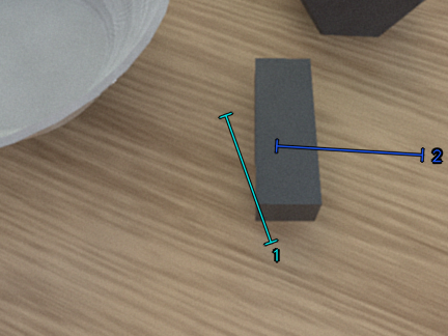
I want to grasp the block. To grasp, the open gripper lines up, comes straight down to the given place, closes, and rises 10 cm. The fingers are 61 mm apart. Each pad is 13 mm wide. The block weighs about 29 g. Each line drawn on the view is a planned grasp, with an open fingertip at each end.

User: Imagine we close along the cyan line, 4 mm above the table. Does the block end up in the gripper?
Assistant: No.
